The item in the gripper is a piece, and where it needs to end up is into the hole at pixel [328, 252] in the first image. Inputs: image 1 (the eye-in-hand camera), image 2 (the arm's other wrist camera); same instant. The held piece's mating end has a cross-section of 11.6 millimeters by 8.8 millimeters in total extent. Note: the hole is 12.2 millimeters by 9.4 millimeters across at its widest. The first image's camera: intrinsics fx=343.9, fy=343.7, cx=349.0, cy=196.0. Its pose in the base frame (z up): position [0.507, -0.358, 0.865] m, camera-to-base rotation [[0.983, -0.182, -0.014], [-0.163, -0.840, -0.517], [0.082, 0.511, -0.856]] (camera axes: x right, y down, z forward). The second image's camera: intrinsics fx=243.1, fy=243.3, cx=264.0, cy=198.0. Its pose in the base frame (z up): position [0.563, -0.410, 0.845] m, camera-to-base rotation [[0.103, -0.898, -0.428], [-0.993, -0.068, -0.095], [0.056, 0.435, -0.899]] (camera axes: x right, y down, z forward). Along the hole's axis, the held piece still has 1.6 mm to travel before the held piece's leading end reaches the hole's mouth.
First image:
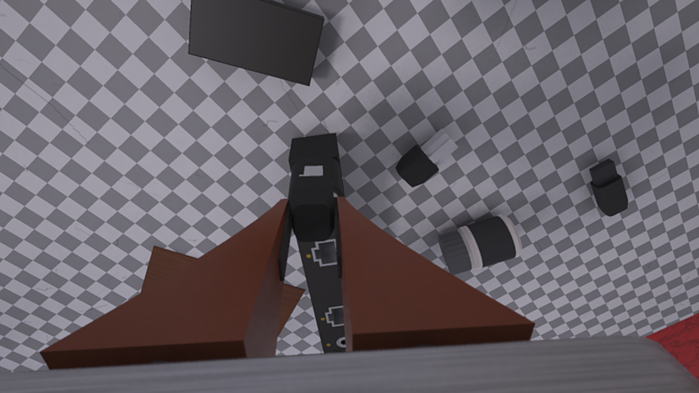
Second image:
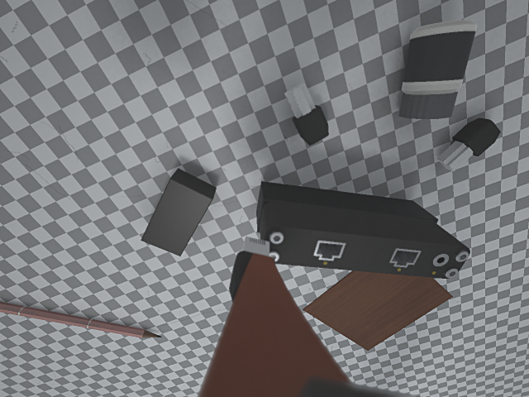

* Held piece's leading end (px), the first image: [314, 180]
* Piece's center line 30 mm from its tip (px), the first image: [312, 219]
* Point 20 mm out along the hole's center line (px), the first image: [329, 286]
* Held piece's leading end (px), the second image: [255, 244]
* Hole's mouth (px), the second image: [329, 249]
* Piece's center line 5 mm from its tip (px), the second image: [255, 250]
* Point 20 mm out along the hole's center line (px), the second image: [343, 278]
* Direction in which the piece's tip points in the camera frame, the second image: [0.02, -0.43, 0.90]
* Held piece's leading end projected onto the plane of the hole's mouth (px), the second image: [255, 242]
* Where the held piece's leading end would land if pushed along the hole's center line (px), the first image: [314, 178]
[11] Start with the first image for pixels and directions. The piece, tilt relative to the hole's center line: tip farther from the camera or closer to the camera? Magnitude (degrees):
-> Farther, 4°
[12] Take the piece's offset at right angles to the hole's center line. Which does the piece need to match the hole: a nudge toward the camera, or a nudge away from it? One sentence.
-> It needs a nudge away from the camera.
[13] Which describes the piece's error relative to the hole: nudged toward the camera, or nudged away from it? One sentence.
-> It's nudged toward the camera.
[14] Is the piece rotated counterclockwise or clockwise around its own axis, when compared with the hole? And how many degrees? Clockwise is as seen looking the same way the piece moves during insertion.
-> Clockwise, 6°
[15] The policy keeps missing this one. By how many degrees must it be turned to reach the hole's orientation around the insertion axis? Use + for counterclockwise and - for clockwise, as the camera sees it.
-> 6°
